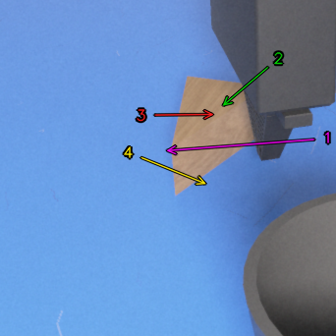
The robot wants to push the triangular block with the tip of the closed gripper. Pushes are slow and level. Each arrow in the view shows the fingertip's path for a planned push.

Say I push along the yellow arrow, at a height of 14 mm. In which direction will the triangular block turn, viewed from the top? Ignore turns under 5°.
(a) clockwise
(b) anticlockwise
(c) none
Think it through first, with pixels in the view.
The push goes from [141, 157] to [204, 183].
In the view, it goes mostly right.
The center of mass is at [211, 123].
The push's line passes below the center of mass.
Pushing right, below the center of mass, turns it counterclockwise.
Answer: b
